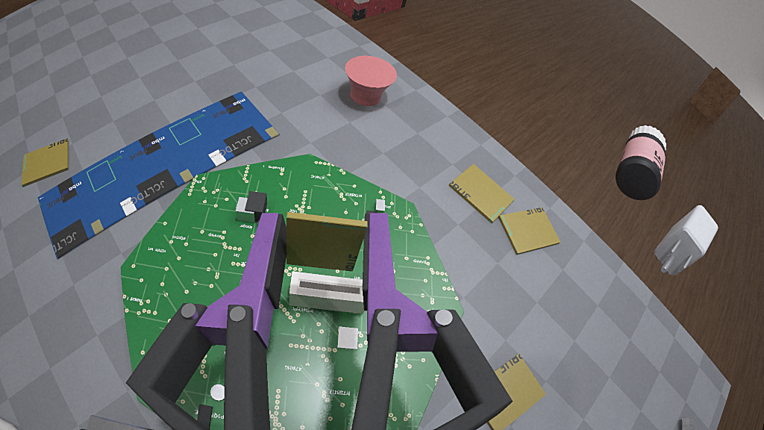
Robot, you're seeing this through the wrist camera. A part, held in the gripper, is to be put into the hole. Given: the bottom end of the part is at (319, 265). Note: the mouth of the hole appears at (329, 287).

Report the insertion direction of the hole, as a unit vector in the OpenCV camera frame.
[-0.19, 0.54, 0.82]

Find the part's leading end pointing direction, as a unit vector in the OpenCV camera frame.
[-0.20, 0.53, 0.82]

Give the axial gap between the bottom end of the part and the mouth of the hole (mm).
18.4

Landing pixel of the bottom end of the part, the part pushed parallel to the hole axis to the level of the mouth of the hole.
(317, 285)

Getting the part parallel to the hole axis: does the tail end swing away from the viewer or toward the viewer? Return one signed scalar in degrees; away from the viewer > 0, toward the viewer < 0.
0

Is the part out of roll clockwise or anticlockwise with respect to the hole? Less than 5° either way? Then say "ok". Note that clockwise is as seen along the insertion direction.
ok

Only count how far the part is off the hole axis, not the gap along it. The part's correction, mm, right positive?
5.2 mm

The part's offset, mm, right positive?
-5.2 mm

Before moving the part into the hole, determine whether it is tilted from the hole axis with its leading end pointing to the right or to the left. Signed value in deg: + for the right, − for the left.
0
